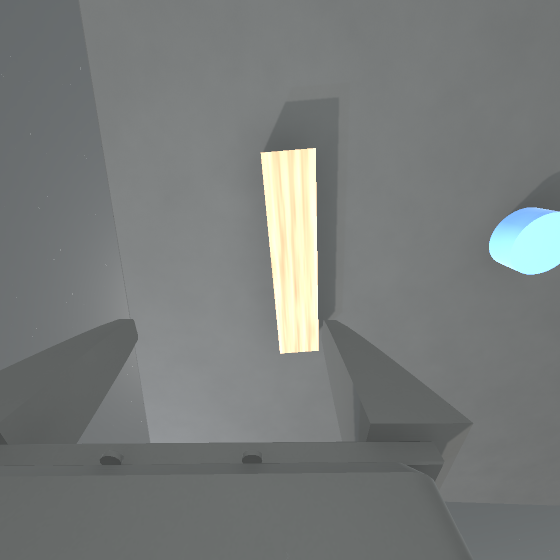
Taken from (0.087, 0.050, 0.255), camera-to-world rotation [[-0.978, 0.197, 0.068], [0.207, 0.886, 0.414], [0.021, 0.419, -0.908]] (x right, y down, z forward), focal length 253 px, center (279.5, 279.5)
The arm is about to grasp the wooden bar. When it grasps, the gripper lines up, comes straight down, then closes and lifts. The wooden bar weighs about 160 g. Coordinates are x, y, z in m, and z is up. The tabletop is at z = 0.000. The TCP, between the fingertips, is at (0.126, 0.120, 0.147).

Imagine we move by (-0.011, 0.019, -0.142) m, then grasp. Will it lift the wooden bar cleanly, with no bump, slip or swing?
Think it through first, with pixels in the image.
Open fingertips: (220, 260) and (311, 261)
Their height above the table: 0.005 m
Way in: a finger hits the wooden bar at (315, 265).
Answer: No.

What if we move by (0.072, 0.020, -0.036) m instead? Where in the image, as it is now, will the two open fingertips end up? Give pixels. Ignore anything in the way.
(77, 340) and (216, 341)

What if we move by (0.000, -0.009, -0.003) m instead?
(131, 310) and (318, 311)

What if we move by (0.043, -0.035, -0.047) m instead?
(84, 252) and (235, 254)

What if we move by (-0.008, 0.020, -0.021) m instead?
(179, 331) and (333, 331)
